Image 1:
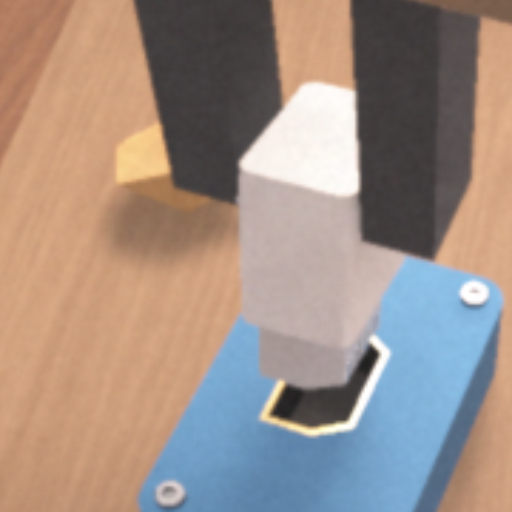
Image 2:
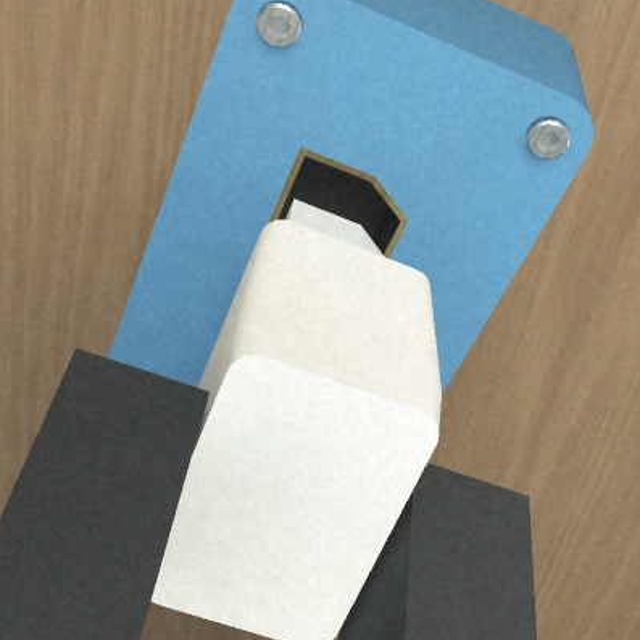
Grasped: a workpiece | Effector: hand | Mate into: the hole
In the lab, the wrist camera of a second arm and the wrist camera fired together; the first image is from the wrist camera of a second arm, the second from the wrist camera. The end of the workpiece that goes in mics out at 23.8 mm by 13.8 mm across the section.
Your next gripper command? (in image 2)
Tilt the workpiece's rear end 11° away from the camera, pivoting on its tip. Move the workpiece 1.0 mm toward the camera. Then guide it straight in.
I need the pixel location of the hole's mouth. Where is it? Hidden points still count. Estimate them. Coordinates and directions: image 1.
(329, 376)
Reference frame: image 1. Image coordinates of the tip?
(324, 345)
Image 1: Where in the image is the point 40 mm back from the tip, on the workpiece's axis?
(328, 139)
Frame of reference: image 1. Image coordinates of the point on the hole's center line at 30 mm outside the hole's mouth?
(322, 260)
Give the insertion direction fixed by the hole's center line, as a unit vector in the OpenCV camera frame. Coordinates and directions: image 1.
[-0.01, 0.54, 0.84]
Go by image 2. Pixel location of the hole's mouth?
(324, 252)
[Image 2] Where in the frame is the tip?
(312, 304)
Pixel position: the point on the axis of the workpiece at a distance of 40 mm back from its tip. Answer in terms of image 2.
(286, 508)
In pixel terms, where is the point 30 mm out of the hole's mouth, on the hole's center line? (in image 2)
(296, 410)
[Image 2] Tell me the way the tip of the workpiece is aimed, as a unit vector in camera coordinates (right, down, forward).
[-0.05, -0.42, 0.91]
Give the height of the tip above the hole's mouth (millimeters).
10.0 mm
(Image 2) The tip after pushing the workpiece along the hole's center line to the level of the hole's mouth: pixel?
(320, 258)
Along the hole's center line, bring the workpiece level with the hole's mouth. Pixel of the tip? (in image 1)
(327, 381)
